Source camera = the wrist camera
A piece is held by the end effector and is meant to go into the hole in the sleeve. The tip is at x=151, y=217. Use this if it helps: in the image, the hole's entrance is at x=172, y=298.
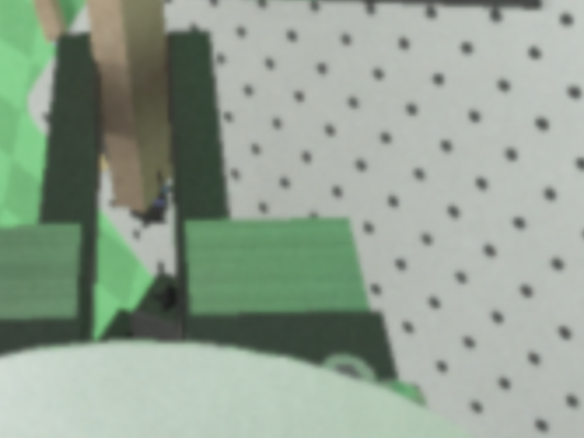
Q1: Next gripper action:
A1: Tilt the piece's back end 3° right and 5° toward the camera, pivoting on its tip. Move the piece 2.2 mm right and 3.8 mm away from the camera. Then guide it straight in.
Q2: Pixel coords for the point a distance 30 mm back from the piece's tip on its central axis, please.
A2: x=126, y=5
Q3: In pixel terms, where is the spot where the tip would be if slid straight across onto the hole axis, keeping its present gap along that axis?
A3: x=167, y=196
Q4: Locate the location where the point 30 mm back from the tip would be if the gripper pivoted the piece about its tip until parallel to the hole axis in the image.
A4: x=139, y=14
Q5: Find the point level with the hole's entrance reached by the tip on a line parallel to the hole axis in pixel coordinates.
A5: x=157, y=320
